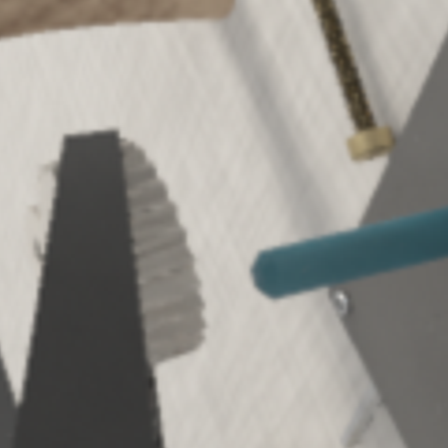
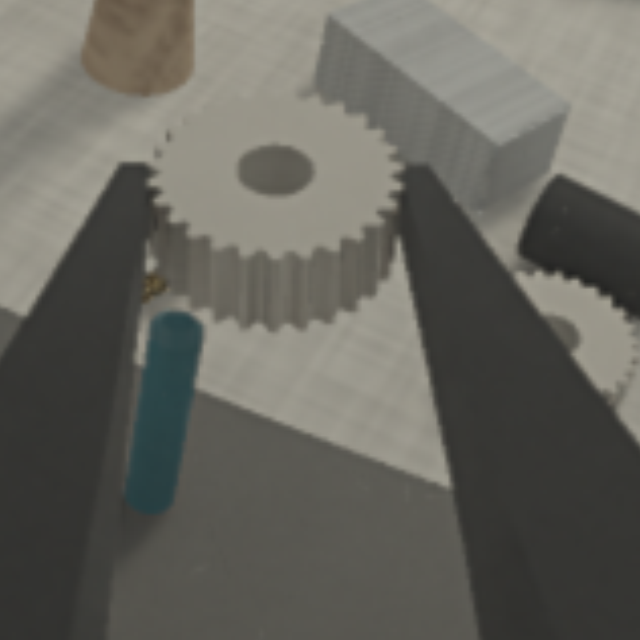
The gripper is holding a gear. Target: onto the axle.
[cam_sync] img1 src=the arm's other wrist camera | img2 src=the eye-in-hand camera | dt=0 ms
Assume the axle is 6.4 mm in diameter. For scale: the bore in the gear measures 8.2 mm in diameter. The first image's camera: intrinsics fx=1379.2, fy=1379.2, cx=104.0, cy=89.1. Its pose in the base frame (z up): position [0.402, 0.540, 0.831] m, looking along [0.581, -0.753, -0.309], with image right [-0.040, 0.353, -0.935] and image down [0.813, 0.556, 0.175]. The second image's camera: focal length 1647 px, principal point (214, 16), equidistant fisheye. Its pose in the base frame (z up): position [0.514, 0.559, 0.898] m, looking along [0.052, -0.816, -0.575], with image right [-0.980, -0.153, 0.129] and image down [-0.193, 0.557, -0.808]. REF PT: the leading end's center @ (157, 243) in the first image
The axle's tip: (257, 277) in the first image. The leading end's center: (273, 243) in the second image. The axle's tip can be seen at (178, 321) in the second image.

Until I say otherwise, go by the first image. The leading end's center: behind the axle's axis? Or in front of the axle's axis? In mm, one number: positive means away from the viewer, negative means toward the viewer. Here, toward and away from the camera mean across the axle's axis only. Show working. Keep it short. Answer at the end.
The first image: leading end at (157, 243), axle at (257, 277)
The second image: leading end at (273, 243), axle at (178, 321)
Let g be the gap along the axis, d the offset away from the first image's camera, and s the offset downward in the first image
s ≈ -6.7 mm
In the first image it looks 10.4 mm out along the axis: 0.92 g + 0.38 d + 0.01 s = 10.4
In the second image it looks 8.6 mm across the axis (right is positive): -0.68 d - 0.73 s = 8.6
Solving: g = 13.6 mm, d = -5.5 mm
So: -5.5

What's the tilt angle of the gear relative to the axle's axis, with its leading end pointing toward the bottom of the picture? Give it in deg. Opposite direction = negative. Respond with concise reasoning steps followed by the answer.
Leading end at (157, 243)
10 mm back along its center line: (79, 270)
If it were straight, that would be at (78, 261)
The difference has a component of 9.4 px toward the bottom of the picture
At about 8.63 px/mm, that's 9.4 / 8.63 = 1.1 mm
Its rear end leans asin(1.1 / 10) = 6° that way, so its leading end points toward the top of the picture
So: -6

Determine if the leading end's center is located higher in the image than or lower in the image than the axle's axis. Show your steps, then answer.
Leading end at (157, 243), axle at (257, 277)
Gap along the axis ≈ 13.6 mm
Pushed straight on, it lands at (260, 220)
Its miss has a component of 55.2 px toward the top of the picture
Scale that way ≈ 8.19 px/mm
Offset = 55.2 / 8.19 = 6.7 mm
So: Higher

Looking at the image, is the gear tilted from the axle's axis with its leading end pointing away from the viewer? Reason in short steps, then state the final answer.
Leading end at (157, 243)
10 mm back along its center line: (79, 270)
If it were straight, that would be at (78, 261)
The difference has a component of 1.6 px away from the viewer
At about 2.3 px/mm, that's 1.6 / 2.3 = 0.7 mm
Its rear end leans asin(0.7 / 10) = 4° that way, so its leading end points toward the viewer
So: No
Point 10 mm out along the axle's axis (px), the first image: (183, 295)
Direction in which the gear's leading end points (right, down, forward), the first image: [0.92, -0.29, 0.25]
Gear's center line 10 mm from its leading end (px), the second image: (275, 173)
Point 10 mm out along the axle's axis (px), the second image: (189, 257)
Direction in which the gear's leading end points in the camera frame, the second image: [0.00, 0.81, 0.59]
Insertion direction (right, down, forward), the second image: [-0.13, 0.81, 0.58]
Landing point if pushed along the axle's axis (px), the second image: (254, 329)
